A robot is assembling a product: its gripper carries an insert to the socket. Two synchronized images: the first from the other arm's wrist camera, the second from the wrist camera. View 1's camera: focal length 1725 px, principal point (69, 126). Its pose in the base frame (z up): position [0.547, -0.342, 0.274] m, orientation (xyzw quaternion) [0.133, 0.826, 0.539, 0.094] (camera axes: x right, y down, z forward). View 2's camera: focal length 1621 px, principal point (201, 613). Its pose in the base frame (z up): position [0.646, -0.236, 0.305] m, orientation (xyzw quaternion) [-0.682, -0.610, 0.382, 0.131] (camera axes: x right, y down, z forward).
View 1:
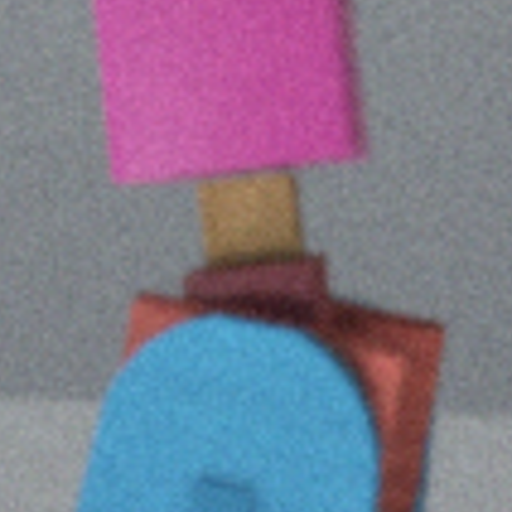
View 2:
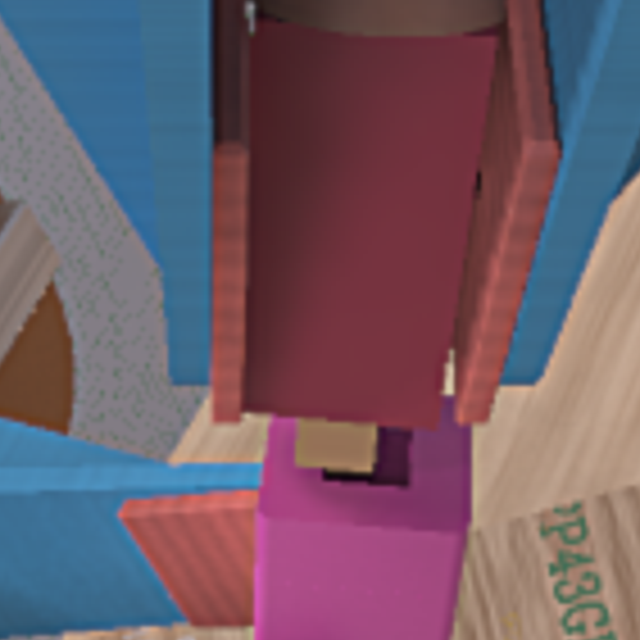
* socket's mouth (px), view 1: (247, 170)
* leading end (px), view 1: (247, 177)
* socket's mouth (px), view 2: (368, 454)
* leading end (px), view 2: (335, 444)
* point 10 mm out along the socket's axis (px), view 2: (379, 329)
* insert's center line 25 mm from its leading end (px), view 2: (368, 89)
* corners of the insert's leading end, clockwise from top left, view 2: (300, 416), (376, 423), (372, 474), (294, 466)
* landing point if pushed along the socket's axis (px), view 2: (335, 450)
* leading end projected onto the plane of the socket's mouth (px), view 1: (246, 169)
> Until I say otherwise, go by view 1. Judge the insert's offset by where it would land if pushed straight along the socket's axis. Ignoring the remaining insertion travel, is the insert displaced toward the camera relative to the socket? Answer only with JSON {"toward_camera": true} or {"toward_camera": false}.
{"toward_camera": true}
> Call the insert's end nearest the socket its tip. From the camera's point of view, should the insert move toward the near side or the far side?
Toward the far side.
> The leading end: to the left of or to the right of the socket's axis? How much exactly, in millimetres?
0 mm
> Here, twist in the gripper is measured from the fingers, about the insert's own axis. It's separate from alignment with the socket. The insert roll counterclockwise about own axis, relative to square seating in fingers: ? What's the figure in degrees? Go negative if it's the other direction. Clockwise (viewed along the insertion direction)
-7
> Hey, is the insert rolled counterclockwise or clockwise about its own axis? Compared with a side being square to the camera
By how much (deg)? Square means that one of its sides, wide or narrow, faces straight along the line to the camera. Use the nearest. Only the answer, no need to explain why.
counterclockwise, 6 degrees
